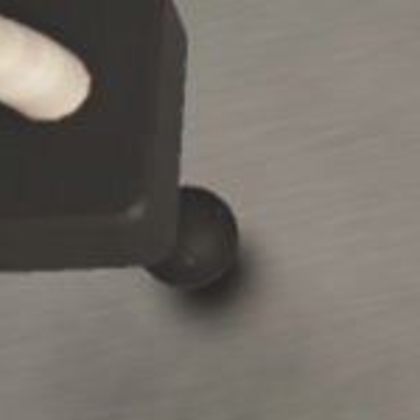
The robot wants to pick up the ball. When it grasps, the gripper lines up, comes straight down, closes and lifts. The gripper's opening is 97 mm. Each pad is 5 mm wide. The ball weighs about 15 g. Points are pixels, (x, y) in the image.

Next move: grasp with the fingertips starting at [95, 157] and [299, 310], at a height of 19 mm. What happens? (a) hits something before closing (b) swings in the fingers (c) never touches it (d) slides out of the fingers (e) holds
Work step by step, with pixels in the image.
Way in: clear.
The fingers overlap it by 17 mm from their tips.
Width at the pads: 35 mm
Once gripped, the pads press on it about 10° from head-on.
Weight: about 15 g
Center of mass: [186, 236], 3 mm horizontally from the middle of where it's gripped
The pads can hold that.
Answer: e
